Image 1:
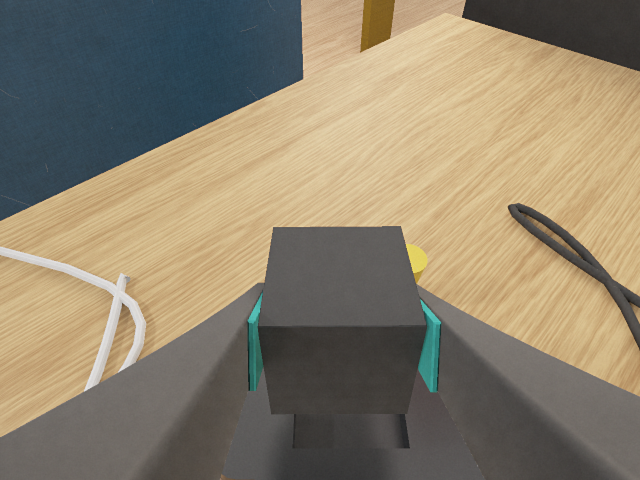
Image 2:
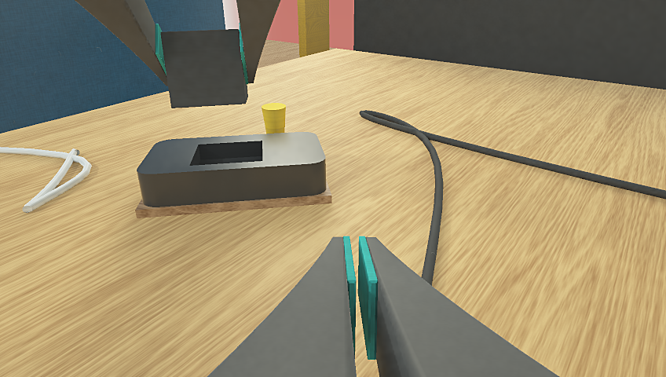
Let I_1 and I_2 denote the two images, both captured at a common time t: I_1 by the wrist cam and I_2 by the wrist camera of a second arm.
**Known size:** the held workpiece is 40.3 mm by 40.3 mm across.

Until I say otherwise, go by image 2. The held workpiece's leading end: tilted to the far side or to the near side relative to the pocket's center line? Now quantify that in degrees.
6° to the near side
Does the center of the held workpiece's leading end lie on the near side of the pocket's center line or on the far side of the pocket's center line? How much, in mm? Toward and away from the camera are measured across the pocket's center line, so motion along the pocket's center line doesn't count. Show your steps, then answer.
Image 2: leading end at (212, 102), pocket at (228, 152)
Image 1: leading end at (337, 357), pocket at (348, 391)
Let g be the gap along the axis, d the offset away from image 2's camera, and s the offset to the right in image 2
s ≈ -6.0 mm
In image 2 it looks 30.3 mm out along the axis: 0.95 g + 0.3 d = 30.3
In image 1 it looks 10.3 mm out along the axis: 0.44 g + 0.87 d + 0.23 s = 10.3
Solving: g = 32.9 mm, d = -3.2 mm
So: 3.2 mm to the near side
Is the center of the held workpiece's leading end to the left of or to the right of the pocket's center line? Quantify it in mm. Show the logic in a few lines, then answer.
Leading end at (212, 102), pocket at (228, 152)
Gap along the axis ≈ 32.8 mm
Pushed straight in, it lands at (219, 154)
Its miss has a component of 9.8 px left
Scale that way ≈ 1.64 px/mm
Offset = 9.8 / 1.64 = 6.0 mm
So: 6.0 mm left
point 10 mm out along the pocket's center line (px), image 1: (349, 379)
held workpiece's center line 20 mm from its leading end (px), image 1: (338, 317)
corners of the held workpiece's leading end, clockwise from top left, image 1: (281, 312), (389, 311), (407, 414), (271, 414)
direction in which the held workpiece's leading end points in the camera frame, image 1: [0.01, 0.79, 0.62]
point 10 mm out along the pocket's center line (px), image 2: (227, 137)
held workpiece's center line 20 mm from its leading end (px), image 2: (208, 67)
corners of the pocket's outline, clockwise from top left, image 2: (198, 144), (262, 140), (262, 161), (189, 165)
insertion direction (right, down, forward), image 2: [0.02, 0.92, 0.39]
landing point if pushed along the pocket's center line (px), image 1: (334, 400)
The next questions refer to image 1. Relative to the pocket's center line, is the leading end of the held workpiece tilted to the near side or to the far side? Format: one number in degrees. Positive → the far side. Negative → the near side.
-6
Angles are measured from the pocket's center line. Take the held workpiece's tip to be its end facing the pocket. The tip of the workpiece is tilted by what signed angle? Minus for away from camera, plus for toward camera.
+6°
